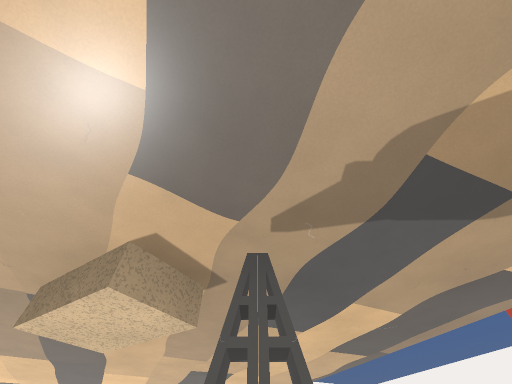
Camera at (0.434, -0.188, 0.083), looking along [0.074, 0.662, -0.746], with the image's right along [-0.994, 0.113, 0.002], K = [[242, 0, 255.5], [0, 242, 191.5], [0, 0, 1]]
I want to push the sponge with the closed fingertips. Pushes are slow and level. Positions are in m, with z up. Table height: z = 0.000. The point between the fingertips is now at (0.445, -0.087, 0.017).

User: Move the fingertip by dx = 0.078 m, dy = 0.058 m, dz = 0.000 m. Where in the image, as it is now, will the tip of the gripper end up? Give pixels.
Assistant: (151, 315)

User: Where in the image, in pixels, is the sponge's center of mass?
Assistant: (114, 305)

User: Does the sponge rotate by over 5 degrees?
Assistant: Yes.

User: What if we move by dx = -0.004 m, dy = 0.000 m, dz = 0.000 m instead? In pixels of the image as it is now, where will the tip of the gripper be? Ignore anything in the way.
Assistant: (266, 258)

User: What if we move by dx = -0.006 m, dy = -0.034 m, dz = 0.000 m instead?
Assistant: (263, 209)
